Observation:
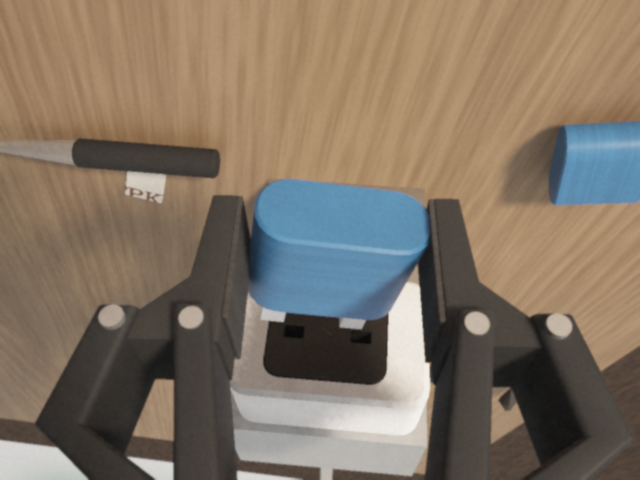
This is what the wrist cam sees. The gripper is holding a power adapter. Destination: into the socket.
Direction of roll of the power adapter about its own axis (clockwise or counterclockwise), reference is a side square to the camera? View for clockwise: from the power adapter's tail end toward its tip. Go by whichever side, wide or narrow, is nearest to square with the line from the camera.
counterclockwise

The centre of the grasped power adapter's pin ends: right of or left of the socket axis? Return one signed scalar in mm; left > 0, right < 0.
+5

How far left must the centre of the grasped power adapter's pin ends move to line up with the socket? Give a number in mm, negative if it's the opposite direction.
-5

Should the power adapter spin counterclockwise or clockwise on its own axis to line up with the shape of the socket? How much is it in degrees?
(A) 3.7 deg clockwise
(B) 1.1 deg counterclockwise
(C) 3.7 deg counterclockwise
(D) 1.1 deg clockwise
A

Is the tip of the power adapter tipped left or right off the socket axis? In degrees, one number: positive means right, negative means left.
-9.5

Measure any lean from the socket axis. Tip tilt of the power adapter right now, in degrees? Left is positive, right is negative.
+9.5°

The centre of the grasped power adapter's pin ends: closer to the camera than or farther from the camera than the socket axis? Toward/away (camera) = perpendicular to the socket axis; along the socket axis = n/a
closer

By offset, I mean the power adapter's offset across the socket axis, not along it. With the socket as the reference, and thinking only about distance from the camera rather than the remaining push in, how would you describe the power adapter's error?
Closer to the camera than the target

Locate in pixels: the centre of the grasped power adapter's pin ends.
[311, 318]

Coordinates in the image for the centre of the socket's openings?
[327, 334]

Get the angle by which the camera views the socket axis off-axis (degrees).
24.7 deg

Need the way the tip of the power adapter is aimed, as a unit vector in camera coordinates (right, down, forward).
[-0.16, 0.55, 0.82]

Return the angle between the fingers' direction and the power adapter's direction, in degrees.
90.2 deg

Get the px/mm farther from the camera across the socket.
2.8

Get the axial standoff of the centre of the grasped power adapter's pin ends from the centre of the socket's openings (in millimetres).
28 mm

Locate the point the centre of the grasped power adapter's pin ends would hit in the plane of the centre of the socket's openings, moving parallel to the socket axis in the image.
[313, 357]

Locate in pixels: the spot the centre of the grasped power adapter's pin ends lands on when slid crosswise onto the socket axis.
[327, 293]
